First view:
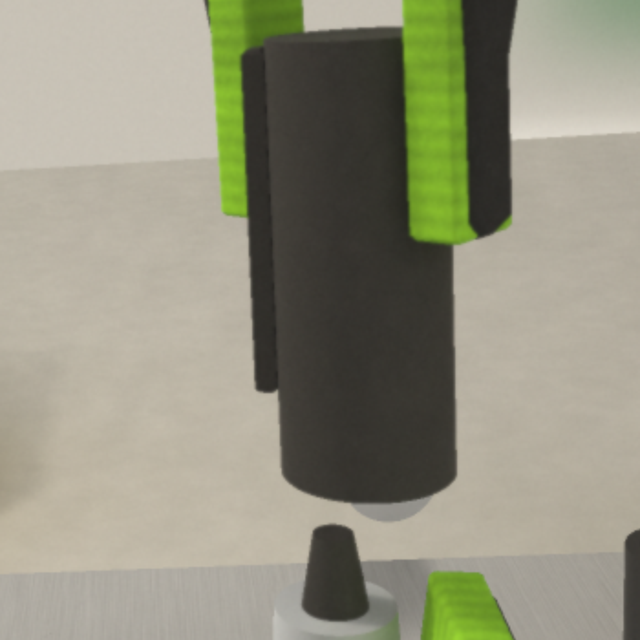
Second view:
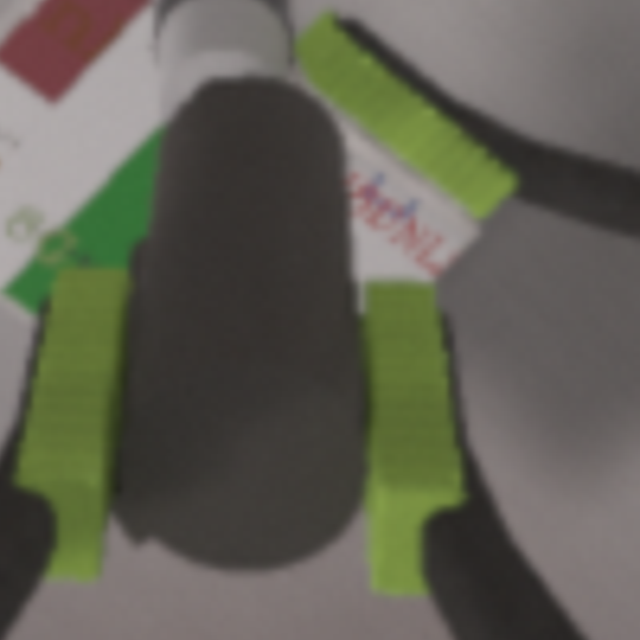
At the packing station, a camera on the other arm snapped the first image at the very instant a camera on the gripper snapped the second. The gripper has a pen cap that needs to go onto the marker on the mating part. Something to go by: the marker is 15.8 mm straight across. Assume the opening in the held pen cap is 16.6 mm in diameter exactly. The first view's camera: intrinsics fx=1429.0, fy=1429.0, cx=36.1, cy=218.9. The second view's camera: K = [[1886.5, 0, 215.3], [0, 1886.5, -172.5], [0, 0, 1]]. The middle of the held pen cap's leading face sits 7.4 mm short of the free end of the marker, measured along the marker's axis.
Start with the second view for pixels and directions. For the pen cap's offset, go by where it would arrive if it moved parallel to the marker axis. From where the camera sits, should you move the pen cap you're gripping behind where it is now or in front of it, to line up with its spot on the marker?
Behind

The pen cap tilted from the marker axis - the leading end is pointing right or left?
right

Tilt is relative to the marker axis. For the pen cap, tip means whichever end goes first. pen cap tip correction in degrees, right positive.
-2

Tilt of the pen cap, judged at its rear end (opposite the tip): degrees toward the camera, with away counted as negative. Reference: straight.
2°
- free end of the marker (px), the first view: (333, 533)
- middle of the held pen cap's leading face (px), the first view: (368, 472)
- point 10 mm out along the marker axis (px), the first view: (330, 452)
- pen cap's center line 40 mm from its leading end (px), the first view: (357, 125)
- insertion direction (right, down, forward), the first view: [0.08, 0.97, 0.22]
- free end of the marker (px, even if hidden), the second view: (223, 148)
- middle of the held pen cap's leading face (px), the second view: (252, 160)
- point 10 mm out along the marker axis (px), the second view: (222, 197)
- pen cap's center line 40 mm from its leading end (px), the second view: (245, 392)
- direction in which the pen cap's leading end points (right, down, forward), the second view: [0.03, -0.31, 0.95]
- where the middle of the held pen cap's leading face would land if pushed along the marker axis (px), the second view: (251, 124)
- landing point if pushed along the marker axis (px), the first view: (369, 532)
